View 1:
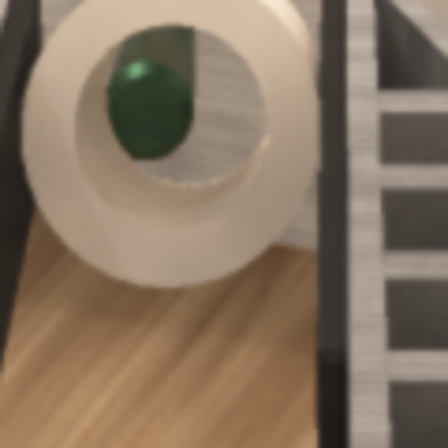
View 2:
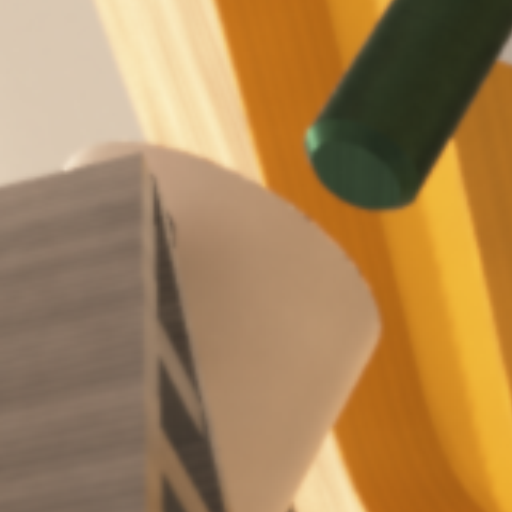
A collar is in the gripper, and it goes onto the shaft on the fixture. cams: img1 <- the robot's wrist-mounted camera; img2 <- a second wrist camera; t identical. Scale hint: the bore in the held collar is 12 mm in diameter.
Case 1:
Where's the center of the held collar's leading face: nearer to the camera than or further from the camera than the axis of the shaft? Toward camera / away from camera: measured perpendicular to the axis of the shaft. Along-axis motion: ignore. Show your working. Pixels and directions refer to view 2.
Leading end at (220, 257), shaft at (355, 176)
Gap along the axis ≈ 9.6 mm
Pushed straight on, it lands at (304, 125)
Its miss has a component of 16.2 px nearer to the camera
Scale that way ≈ 10.49 px/mm
Offset = 16.2 / 10.49 = 1.5 mm
Final answer: Nearer
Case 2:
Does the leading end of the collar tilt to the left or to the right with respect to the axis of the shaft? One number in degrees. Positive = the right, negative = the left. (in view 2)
-2
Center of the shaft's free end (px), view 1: (147, 112)
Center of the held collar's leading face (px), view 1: (190, 92)
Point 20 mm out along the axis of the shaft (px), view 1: (138, 155)
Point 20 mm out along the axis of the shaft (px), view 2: (180, 463)
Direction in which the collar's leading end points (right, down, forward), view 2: [0.47, -0.82, 0.32]
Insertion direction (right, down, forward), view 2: [0.49, -0.79, 0.38]
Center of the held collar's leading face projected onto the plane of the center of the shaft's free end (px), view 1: (191, 76)
